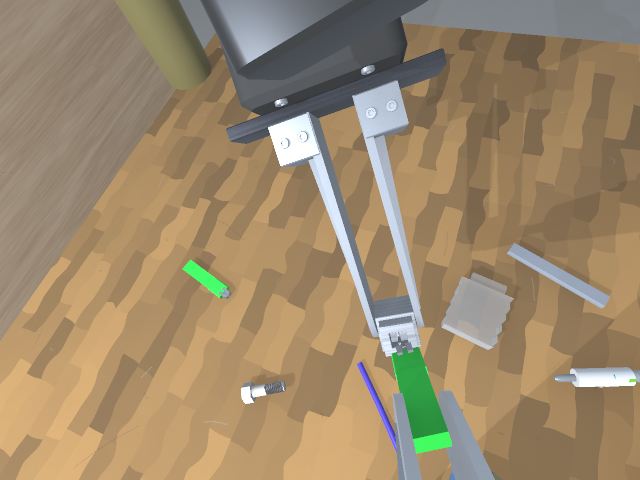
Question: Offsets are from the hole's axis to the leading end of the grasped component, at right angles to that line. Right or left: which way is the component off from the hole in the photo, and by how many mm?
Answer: Right, 1.7 mm

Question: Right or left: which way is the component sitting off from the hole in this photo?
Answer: right

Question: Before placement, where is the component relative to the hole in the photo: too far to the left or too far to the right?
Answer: It's too far to the right.

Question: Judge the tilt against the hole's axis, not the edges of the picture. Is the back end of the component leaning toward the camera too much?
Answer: Yes

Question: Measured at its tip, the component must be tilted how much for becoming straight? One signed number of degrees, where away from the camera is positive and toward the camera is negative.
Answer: -5.0°

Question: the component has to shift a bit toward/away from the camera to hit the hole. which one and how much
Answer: toward, 1.1 mm

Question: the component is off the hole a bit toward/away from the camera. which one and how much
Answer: away, 1.1 mm

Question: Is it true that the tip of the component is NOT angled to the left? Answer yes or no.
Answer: no

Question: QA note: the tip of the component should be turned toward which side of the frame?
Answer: Right

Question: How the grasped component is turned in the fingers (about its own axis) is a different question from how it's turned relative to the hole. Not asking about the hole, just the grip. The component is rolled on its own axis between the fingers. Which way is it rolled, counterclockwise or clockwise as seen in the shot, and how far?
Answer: Counterclockwise, 11.1°

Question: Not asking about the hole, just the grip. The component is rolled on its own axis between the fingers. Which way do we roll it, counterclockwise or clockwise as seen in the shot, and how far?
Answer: Clockwise, 11.1°

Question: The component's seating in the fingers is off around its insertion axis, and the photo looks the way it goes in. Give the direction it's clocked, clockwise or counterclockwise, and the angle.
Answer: counterclockwise, 11.1°
